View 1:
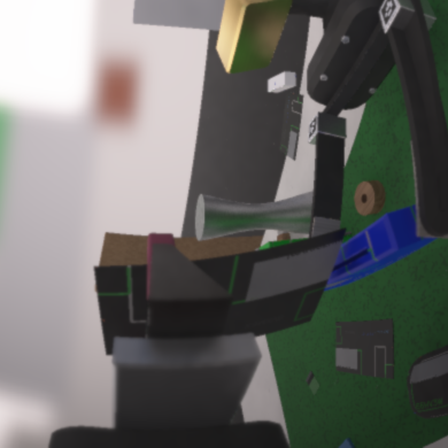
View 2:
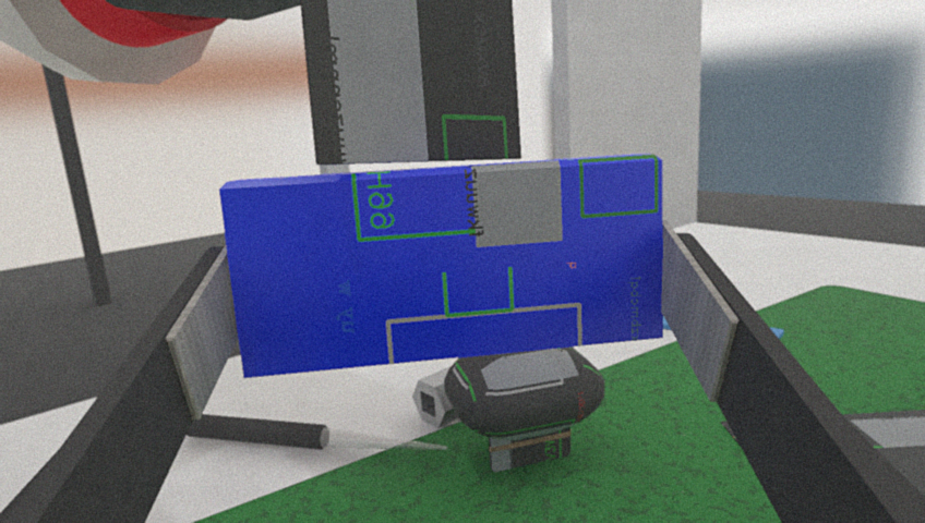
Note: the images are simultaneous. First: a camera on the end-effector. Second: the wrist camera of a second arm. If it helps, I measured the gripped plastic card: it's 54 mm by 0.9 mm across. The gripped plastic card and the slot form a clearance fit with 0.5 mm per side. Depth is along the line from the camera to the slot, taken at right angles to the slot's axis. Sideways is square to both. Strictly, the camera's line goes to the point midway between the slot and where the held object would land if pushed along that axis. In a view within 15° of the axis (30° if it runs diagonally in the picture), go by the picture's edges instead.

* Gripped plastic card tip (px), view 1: [327, 280]
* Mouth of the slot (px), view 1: [328, 271]
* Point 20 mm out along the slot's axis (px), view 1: [284, 281]
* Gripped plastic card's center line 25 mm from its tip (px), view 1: [271, 297]
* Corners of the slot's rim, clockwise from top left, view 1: [299, 282], [365, 248], [366, 253], [300, 286]
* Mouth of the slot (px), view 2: [433, 167]
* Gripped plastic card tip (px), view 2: [432, 161]
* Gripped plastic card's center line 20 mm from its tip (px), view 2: [424, 65]
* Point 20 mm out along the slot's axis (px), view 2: [426, 67]
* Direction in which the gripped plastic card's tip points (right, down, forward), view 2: [0.07, 0.99, 0.11]
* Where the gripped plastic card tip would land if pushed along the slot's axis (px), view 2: [432, 167]
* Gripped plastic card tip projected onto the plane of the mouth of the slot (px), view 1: [330, 279]
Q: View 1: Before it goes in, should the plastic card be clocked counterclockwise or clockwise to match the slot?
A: clockwise
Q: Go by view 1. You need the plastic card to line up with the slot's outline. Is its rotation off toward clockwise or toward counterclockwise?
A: It's off toward counterclockwise.
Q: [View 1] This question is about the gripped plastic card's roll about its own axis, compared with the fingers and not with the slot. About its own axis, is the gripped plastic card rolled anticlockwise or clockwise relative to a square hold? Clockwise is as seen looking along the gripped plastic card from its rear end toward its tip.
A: Clockwise
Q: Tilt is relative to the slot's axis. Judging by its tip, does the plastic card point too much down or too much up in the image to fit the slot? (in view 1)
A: up
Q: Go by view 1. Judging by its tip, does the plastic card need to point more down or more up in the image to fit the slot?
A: down
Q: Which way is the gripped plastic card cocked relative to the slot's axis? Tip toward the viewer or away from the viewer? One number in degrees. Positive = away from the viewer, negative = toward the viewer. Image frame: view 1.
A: 1
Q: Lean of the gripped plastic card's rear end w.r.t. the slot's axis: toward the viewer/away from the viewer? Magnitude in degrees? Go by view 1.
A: 1° toward
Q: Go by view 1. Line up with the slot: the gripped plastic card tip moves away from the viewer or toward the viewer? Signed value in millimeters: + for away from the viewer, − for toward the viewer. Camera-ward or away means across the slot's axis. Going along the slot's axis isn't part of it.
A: 0.3
